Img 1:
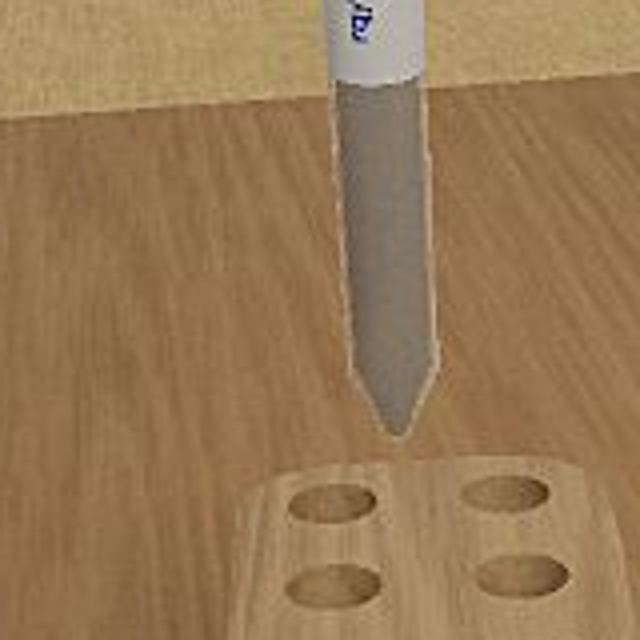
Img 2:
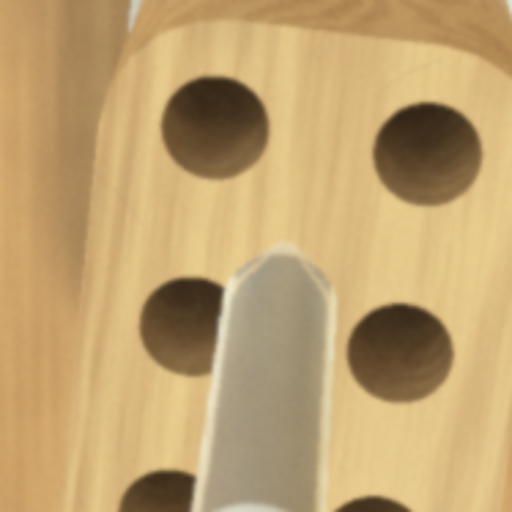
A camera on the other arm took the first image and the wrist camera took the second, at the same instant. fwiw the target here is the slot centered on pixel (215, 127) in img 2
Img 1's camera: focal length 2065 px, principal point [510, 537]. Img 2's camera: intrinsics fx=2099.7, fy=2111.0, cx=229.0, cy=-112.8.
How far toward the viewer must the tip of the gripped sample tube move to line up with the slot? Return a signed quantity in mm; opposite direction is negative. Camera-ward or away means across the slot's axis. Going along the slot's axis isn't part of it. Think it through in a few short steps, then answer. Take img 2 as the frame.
Img 2: leading end at [284, 253], slot at [215, 127]
Img 1: leading end at [397, 437], slot at [332, 503]
Let g be the gap along the axis, d the offset away from img 2's camera, and s the offset to the right in img 2
s ≈ 7.2 mm
In img 2 it looks 8.9 mm out along the axis: 0.32 g + 0.94 d - 0.06 s = 8.9
In img 1 it looks 6.3 mm out along the axis: 0.9 g - 0.44 d - 0.02 s = 6.3
Solving: g = 10.3 mm, d = 6.4 mm
Answer: 6.4
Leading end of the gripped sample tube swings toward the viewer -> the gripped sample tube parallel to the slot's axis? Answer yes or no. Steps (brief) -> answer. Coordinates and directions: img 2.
Leading end at [284, 253]
30 mm back along its center line: [263, 471]
If it were straight, that would be at [272, 418]
The difference has a component of 56.1 px away from the viewer
At about 13.46 px/mm, that's 56.1 / 13.46 = 4.2 mm
Its tail end leans asin(4.2 / 30) = 8° that way, so its leading end points toward the viewer
Answer: No
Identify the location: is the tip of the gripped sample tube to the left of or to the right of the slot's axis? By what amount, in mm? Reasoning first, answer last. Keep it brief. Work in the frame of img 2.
Leading end at [284, 253], slot at [215, 127]
Gap along the axis ≈ 10.3 mm
Pushed straight in, it lands at [288, 208]
Its miss has a component of 83.1 px to the right
Scale that way ≈ 11.49 px/mm
Offset = 83.1 / 11.49 = 7.2 mm
Answer: Right, 7.2 mm
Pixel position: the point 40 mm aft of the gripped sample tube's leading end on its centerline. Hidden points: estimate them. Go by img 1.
[376, 63]
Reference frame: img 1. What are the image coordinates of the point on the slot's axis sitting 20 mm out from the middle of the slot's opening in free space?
[320, 328]
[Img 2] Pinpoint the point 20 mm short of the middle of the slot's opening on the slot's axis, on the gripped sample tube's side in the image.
[199, 210]
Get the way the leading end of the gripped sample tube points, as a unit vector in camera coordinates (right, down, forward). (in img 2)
[0.08, -0.34, 0.94]
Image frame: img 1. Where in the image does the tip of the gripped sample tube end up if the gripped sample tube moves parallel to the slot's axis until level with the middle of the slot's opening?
[402, 527]
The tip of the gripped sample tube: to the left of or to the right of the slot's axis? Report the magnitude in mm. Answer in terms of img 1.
Right, 7.1 mm
